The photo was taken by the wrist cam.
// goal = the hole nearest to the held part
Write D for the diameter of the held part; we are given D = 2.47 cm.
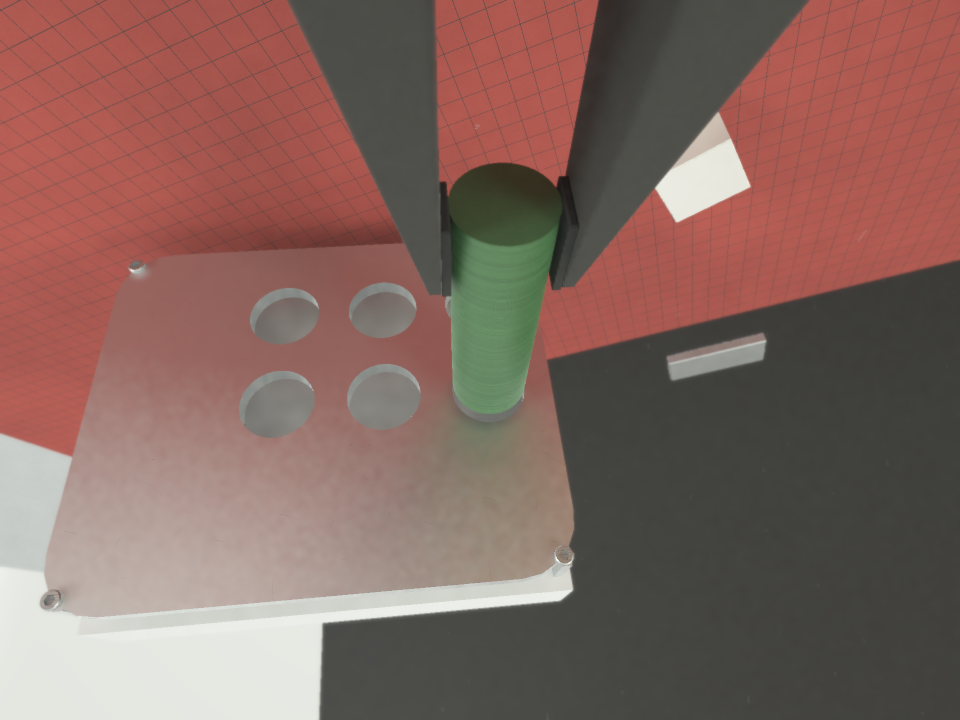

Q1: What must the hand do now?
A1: It's lined up and straight, so slide it straight in.

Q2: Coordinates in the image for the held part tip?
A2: (488, 381)

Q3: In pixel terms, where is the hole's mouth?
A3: (488, 388)

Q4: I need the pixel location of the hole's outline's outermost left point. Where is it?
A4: (452, 384)

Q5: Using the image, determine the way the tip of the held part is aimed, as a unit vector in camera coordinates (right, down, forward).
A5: [-0.02, 0.50, 0.87]

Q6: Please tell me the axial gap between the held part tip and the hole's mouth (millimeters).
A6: 6 mm

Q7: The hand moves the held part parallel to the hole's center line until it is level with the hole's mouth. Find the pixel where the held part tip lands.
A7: (487, 388)

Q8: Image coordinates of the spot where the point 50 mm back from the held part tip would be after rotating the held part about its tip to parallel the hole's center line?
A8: (498, 293)

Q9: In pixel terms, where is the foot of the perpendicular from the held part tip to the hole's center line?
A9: (489, 381)
